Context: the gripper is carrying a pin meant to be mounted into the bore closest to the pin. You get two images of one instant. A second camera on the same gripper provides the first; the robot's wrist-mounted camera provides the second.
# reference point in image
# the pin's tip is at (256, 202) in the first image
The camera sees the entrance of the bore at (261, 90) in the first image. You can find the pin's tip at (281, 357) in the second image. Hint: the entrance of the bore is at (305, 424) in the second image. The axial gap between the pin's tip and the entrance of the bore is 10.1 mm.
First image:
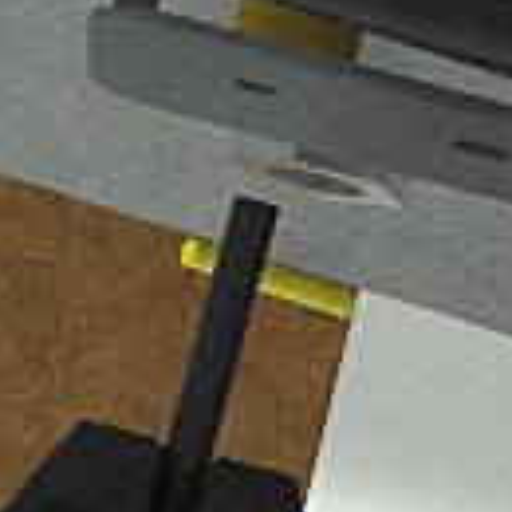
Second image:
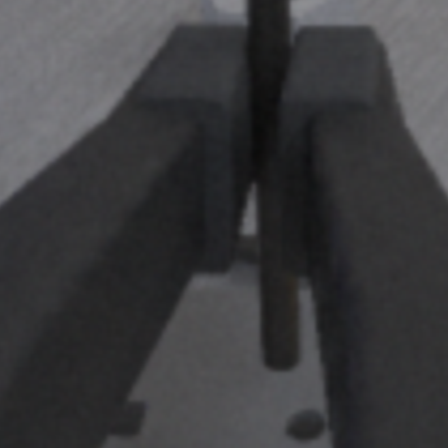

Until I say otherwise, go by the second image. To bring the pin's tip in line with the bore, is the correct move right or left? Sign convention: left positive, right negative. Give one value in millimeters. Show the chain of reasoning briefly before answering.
Tip at (281, 357), bore at (305, 424)
Gap along the axis ≈ 10.1 mm
Pushed straight in, it lands at (285, 425)
Its miss has a component of 19.1 px left
Scale that way ≈ 8.96 px/mm
Offset = 19.1 / 8.96 = 2.1 mm
Final answer: -2.1

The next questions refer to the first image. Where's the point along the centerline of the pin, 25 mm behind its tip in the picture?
(182, 471)

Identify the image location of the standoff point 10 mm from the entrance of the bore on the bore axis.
(234, 196)

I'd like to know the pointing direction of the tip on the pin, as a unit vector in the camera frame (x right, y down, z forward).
[0.26, -0.96, 0.06]

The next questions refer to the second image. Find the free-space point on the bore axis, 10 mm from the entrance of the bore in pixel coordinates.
(301, 357)

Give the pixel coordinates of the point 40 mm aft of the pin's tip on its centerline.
(269, 45)

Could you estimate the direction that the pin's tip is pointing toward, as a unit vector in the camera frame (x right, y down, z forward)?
[0.01, 0.88, 0.47]

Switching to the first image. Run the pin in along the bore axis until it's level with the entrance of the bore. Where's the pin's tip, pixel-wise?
(284, 95)

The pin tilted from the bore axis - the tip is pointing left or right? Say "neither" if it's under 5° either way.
neither
